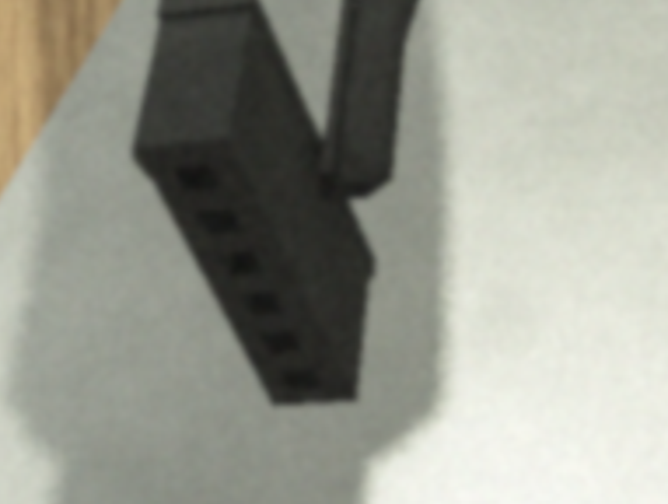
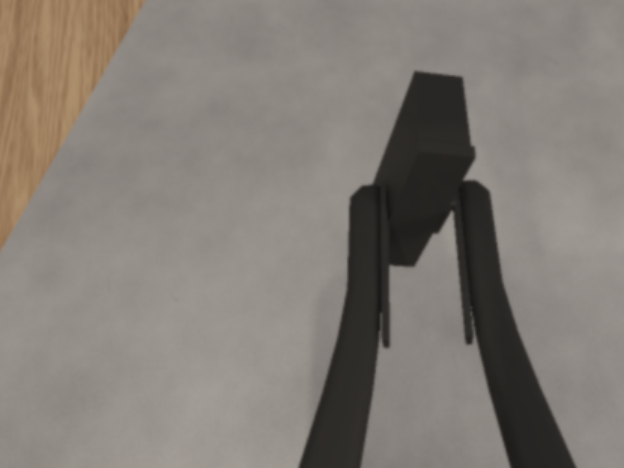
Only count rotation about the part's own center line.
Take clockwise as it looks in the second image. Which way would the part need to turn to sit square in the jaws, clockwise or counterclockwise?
counterclockwise

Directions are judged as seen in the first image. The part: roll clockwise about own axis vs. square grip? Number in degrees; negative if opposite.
-15

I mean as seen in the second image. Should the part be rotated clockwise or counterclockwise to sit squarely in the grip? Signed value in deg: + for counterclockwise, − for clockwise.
15

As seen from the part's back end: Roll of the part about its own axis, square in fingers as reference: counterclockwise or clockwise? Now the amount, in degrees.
clockwise, 15°
